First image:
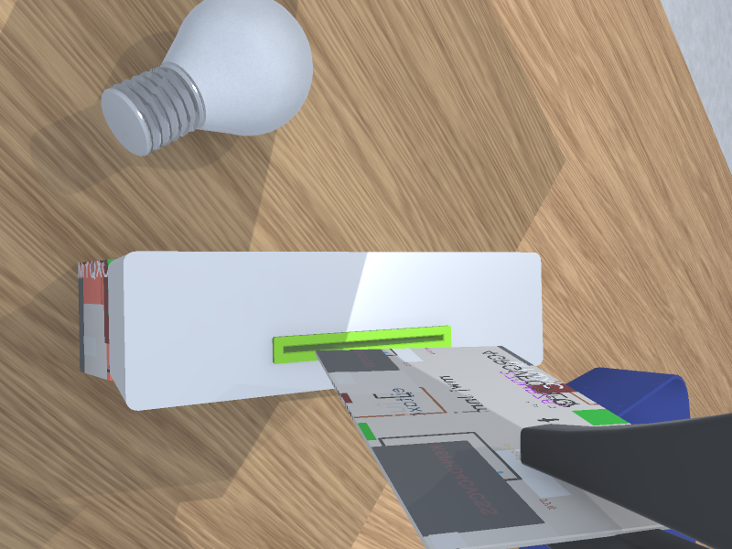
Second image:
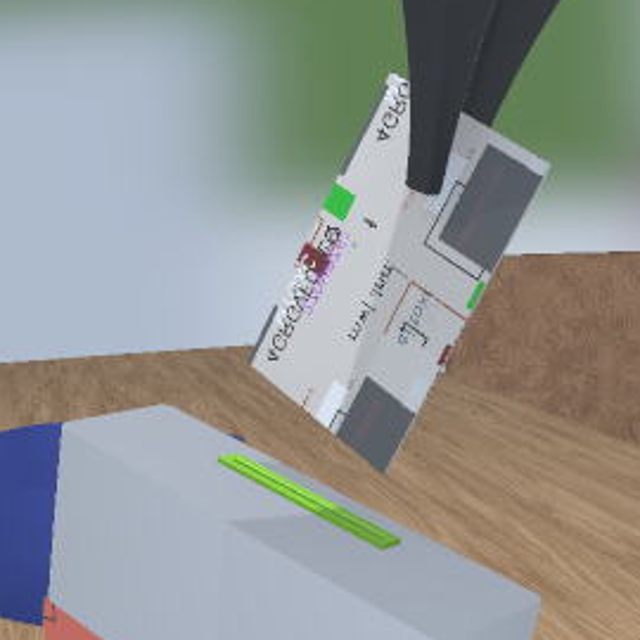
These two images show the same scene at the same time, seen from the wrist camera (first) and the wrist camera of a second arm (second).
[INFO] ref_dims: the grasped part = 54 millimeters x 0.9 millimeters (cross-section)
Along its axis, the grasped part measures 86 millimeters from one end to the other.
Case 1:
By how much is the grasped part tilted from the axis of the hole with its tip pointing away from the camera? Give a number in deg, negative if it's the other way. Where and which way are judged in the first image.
10
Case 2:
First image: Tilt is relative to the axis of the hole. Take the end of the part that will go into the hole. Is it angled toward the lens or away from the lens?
Away from the lens
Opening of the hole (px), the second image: [305, 496]
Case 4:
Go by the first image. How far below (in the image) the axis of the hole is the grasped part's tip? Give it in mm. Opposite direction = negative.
-0.5
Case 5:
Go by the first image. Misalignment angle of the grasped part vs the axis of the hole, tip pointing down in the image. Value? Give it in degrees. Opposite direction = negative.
-13
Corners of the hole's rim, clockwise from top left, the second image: [233, 460], [238, 458], [384, 536], [379, 537]
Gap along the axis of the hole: 21.8 mm
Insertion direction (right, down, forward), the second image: [-0.18, 0.92, 0.36]
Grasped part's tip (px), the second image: [312, 416]
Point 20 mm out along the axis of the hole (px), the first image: [403, 349]
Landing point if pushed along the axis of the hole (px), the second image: [300, 493]
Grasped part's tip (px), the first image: [412, 349]
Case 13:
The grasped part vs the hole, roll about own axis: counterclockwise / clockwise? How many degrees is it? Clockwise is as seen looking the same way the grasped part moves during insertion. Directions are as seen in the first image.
0°
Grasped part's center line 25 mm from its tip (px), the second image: [355, 332]
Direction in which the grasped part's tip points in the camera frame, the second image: [-0.45, 0.83, 0.32]
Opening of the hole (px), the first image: [369, 343]
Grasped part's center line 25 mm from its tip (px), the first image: [447, 380]
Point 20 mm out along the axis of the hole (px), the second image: [317, 425]
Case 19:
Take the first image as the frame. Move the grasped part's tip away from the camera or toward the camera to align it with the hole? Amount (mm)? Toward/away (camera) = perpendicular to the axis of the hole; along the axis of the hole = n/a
Toward, 1.8 mm
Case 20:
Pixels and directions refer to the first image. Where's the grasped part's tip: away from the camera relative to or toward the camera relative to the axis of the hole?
Away
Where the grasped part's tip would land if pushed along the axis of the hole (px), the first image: [374, 342]
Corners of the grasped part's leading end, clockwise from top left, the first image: [320, 350], [497, 345], [497, 348], [320, 353]
